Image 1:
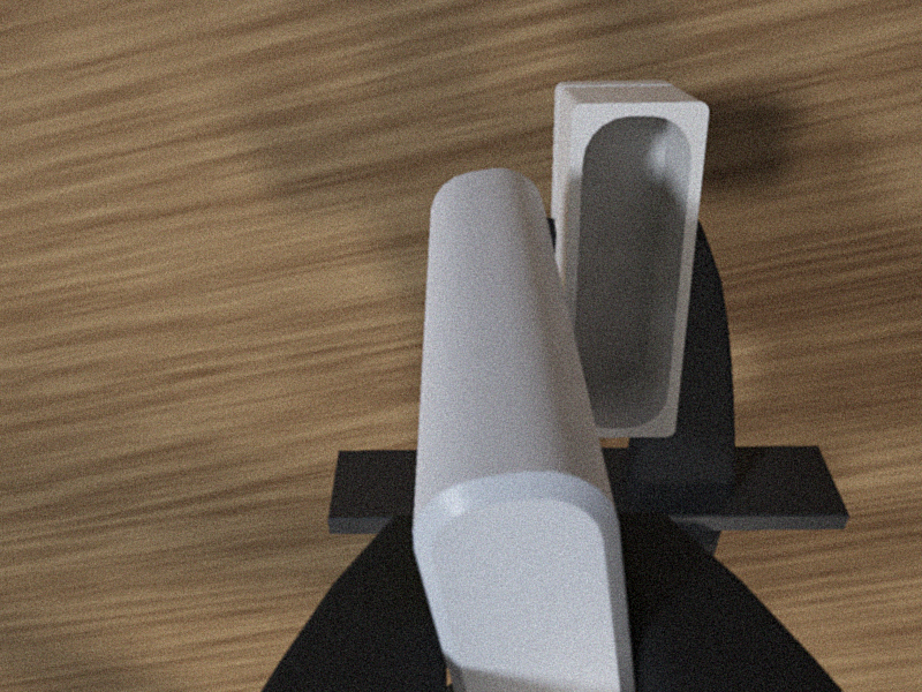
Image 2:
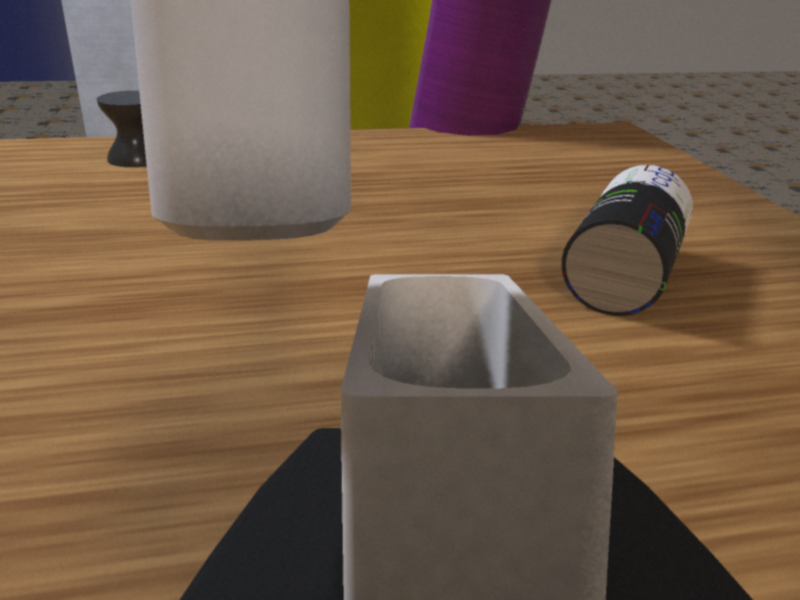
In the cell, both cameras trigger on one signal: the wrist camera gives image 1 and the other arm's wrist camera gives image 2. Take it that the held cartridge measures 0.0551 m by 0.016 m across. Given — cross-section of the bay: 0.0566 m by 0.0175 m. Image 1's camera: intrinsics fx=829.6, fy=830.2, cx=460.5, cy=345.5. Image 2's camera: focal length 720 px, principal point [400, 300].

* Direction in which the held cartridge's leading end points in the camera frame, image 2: [-0.01, 0.95, 0.32]

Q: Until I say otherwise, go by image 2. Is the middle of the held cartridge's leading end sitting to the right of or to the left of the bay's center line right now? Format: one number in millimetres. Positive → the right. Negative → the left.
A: -21

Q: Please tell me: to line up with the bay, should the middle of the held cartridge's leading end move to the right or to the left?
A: Right
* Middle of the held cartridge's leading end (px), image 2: [261, 183]

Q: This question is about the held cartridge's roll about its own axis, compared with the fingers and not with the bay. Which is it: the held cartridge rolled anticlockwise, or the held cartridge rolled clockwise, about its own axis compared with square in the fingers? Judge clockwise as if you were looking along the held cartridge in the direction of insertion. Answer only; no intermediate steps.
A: Anticlockwise
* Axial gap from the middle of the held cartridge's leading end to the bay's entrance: 15 mm

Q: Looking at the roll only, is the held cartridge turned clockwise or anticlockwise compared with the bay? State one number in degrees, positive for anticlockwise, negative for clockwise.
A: 9

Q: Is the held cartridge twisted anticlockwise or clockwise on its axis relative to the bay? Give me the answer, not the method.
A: Anticlockwise
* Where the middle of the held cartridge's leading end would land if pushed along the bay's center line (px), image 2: [266, 317]
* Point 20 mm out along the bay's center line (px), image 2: [454, 138]

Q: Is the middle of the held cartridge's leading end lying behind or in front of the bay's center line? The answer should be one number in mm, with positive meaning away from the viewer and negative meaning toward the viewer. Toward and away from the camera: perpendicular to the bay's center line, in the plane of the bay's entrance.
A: -1

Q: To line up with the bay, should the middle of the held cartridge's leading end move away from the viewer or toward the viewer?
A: Away
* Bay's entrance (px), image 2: [452, 313]

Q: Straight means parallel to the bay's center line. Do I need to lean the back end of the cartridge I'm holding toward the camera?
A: No.
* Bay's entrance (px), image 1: [627, 285]
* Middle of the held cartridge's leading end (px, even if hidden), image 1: [507, 333]
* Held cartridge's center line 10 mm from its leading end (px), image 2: [256, 89]
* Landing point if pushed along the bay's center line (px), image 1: [503, 298]
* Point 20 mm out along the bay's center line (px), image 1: [651, 331]

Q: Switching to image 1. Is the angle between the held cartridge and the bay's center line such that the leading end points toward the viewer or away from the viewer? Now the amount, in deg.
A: 8° toward

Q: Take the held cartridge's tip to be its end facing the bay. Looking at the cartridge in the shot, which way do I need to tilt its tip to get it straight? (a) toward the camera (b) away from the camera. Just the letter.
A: b
